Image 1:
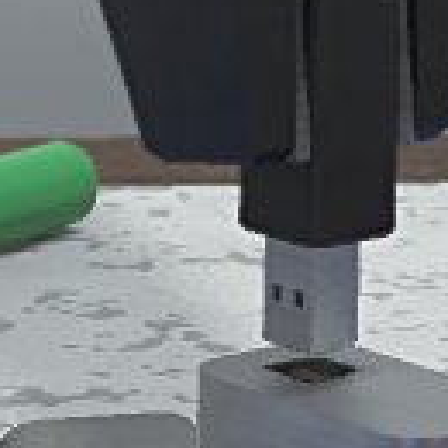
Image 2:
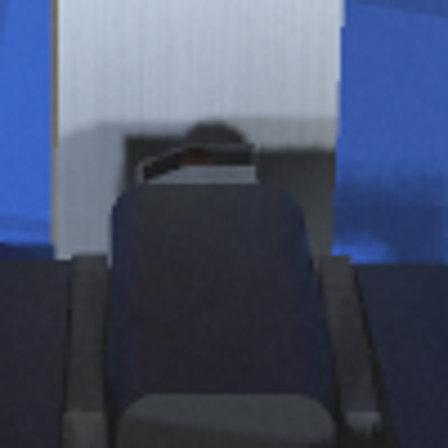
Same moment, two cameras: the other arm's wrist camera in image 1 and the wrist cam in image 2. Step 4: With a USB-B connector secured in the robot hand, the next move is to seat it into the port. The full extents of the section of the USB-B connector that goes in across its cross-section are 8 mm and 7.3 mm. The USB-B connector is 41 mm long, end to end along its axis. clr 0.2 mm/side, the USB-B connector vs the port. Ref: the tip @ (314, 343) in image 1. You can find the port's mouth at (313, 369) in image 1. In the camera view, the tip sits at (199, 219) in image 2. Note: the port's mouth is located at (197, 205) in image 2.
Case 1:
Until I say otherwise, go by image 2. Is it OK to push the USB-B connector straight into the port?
Yes. It's lined up and straight, so guide it straight in.
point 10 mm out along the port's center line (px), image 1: (315, 277)
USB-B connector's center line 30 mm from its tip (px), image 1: (321, 62)
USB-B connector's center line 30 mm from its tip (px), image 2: (215, 410)
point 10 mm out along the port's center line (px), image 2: (201, 258)
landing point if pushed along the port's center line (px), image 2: (197, 205)
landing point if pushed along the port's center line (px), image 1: (313, 369)
